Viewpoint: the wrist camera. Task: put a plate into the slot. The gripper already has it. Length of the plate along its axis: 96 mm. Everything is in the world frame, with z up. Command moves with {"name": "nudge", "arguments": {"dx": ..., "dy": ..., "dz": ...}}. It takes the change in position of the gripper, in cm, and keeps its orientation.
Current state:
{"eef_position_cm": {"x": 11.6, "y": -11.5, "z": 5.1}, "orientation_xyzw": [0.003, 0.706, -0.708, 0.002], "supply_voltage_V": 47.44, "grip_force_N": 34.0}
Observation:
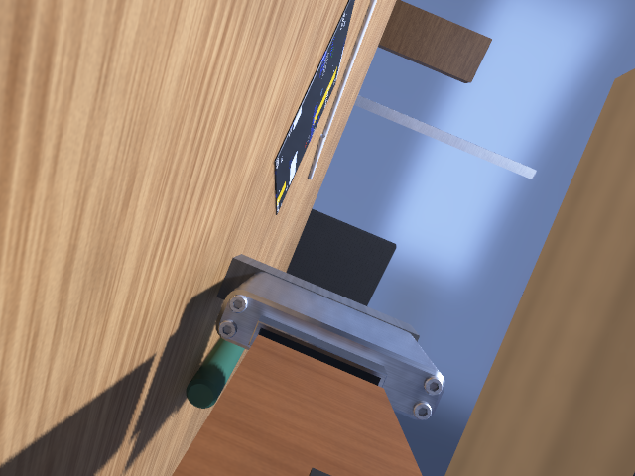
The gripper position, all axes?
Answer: {"x": 11.6, "y": -11.5, "z": 5.1}
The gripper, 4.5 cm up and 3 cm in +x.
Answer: {"name": "nudge", "arguments": {"dx": 3.0, "dy": 0.0, "dz": 4.5}}
